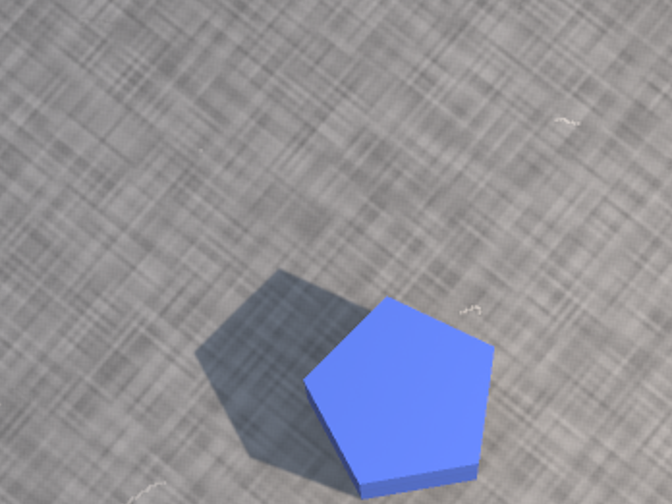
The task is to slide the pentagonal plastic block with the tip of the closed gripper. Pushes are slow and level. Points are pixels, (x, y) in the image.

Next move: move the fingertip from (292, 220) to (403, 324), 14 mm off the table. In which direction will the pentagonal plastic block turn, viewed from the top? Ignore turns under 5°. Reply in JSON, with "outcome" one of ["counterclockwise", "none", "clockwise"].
{"outcome": "clockwise"}
